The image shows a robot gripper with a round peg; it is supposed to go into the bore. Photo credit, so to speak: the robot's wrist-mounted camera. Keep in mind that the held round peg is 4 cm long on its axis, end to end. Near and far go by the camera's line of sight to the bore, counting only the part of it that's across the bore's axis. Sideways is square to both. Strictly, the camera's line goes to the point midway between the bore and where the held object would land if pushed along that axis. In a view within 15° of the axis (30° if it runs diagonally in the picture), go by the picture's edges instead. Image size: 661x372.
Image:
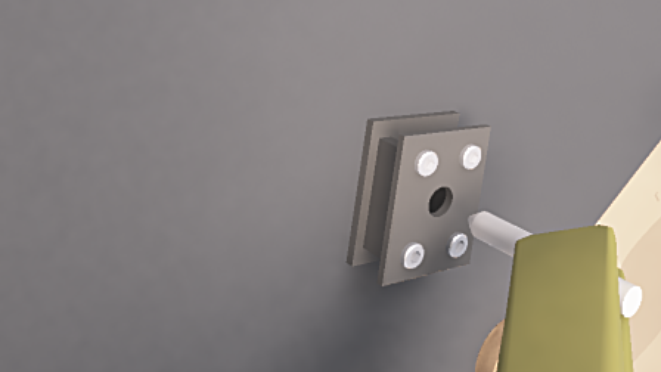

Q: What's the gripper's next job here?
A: It's lined up and straight, so slide it straight in.
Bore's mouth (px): x=440, y=201
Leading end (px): x=470, y=219
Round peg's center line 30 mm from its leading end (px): x=587, y=278
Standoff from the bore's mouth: 0.0093 m
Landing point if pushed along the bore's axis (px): x=439, y=202
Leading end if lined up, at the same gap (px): x=471, y=218
